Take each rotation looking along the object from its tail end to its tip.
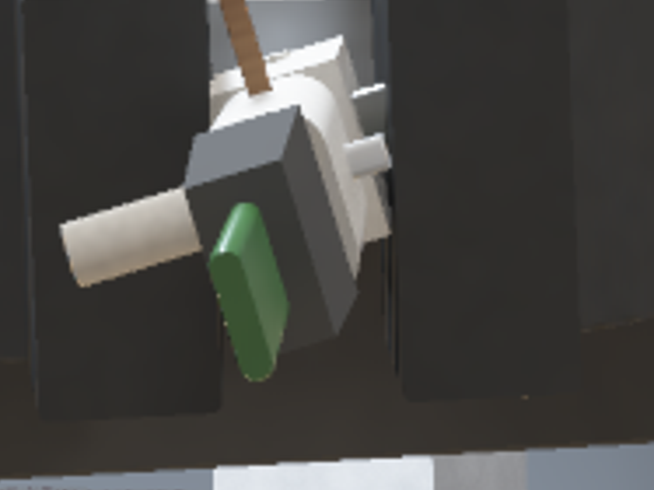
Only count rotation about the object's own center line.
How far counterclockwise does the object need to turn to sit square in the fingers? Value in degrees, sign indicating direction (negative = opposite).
+14.8
